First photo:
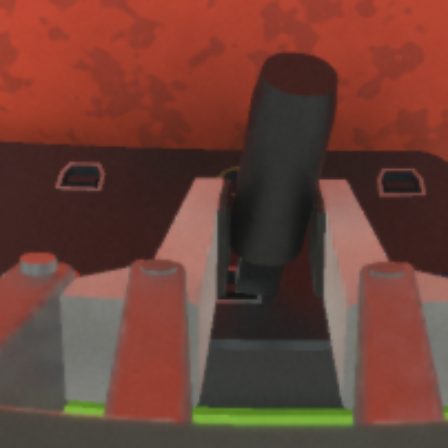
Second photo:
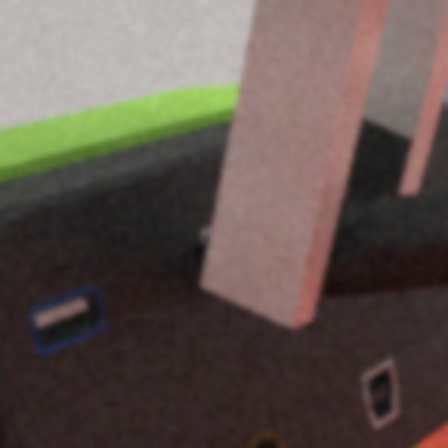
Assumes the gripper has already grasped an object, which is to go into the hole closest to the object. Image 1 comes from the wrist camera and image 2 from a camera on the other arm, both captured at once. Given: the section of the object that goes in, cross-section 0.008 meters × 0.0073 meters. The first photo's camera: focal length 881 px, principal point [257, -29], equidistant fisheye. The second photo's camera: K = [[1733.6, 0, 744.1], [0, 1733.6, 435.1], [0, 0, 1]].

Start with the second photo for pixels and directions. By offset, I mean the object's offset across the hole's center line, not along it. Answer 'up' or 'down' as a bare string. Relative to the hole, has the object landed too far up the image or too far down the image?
down
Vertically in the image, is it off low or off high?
Low
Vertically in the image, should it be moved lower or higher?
Higher
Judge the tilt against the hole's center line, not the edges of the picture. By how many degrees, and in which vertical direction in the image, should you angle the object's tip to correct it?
4° up
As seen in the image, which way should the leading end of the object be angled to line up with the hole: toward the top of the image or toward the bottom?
top
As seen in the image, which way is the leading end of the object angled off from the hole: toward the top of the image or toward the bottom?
bottom
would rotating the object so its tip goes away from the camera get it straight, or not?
no
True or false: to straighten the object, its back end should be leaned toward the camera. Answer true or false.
false
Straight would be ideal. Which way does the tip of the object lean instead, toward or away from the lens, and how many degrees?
Away from the lens, 8°
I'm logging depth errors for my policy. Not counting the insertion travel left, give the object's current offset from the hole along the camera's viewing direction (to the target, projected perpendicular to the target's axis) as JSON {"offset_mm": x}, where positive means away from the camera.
{"offset_mm": -3.9}
